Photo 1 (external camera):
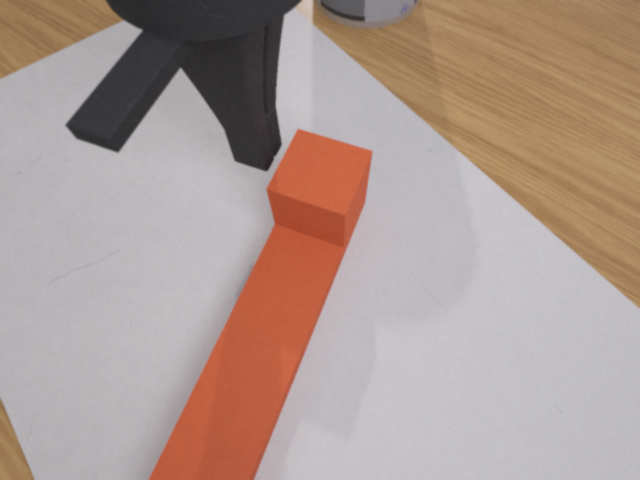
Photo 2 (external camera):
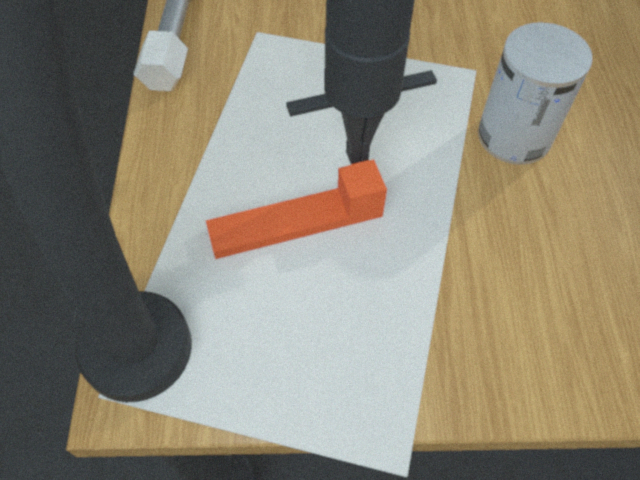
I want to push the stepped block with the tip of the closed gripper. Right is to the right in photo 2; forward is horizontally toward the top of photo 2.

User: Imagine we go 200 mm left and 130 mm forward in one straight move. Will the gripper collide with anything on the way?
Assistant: Yes.
